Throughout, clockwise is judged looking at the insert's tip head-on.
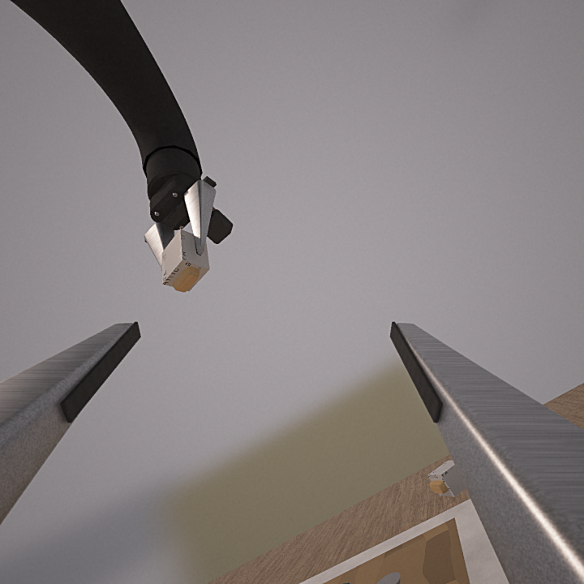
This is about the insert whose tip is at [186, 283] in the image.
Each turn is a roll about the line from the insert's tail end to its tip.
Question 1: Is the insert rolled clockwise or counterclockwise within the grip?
Counterclockwise
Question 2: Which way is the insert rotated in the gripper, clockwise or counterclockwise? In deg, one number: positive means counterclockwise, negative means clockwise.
8.5
